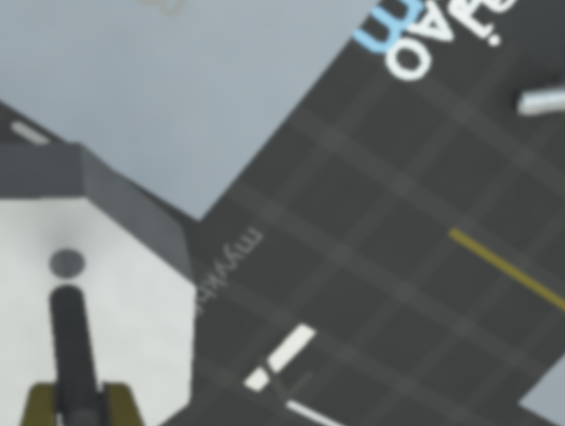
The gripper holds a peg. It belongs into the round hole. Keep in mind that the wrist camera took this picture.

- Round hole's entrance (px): (67, 264)
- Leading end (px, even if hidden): (66, 296)
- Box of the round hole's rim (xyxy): [48, 248, 85, 279]
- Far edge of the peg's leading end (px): (66, 307)
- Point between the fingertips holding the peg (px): (79, 390)
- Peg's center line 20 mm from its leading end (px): (75, 370)
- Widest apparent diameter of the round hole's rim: 37 px
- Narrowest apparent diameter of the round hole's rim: 31 px
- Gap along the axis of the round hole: 5 mm
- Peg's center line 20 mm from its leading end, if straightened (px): (69, 369)
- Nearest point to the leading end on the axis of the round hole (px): (67, 280)
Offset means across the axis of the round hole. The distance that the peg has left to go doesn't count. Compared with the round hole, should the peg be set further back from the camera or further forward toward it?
Further forward
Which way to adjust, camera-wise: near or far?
Near.
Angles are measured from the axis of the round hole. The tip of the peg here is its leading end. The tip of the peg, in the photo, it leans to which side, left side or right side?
left
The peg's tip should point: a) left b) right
b
